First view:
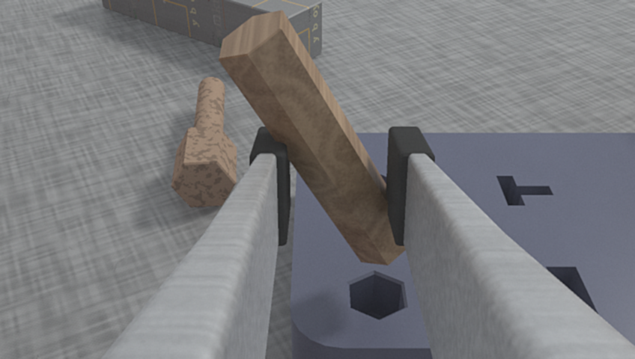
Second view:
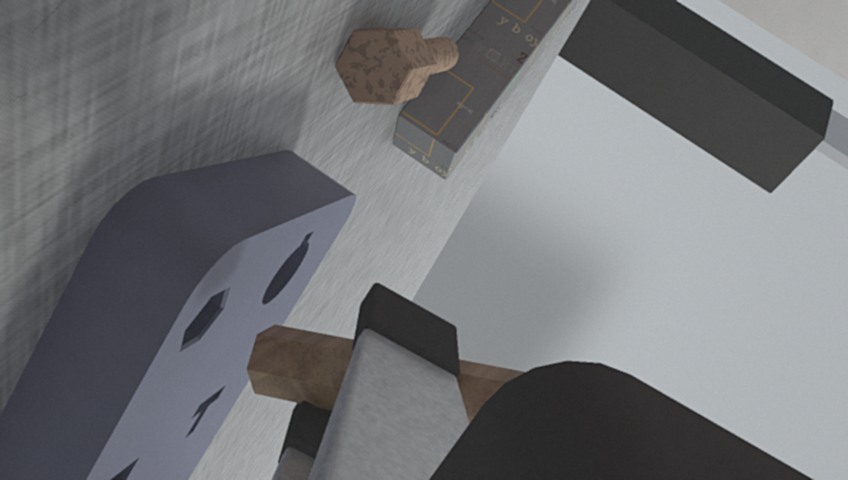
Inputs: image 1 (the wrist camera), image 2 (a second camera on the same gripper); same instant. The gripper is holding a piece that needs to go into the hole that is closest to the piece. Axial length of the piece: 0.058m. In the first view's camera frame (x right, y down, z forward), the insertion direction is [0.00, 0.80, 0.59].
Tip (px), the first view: (385, 242)
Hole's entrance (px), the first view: (376, 294)
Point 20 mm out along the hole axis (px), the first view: (381, 229)
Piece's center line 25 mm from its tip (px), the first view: (335, 166)
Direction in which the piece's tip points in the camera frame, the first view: [0.46, 0.67, 0.58]
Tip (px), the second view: (263, 358)
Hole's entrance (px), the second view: (205, 319)
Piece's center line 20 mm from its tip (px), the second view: (357, 377)
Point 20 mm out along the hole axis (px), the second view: (288, 378)
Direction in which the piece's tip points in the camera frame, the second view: [-0.95, -0.14, 0.28]
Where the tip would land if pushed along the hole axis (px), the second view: (210, 320)
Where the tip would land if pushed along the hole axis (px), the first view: (381, 283)
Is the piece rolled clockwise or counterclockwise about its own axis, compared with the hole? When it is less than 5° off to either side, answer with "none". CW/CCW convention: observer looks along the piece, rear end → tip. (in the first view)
none
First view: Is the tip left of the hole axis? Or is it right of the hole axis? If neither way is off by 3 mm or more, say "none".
none
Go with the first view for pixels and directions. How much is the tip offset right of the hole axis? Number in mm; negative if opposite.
1
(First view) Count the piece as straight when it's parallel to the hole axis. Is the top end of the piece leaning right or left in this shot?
Left.
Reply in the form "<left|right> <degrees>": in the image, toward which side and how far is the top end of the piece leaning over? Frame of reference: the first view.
left 26
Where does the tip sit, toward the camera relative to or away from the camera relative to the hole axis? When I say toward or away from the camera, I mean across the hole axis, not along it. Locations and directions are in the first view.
Away
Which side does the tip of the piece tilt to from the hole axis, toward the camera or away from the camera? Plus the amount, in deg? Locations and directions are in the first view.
9° away
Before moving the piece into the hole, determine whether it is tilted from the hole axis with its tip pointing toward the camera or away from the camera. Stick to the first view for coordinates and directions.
Away
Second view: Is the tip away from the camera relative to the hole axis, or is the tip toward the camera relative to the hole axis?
Away
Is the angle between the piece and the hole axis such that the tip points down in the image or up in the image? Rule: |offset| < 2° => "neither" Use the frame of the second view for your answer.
Down
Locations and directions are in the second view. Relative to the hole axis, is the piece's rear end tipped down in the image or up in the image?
Up
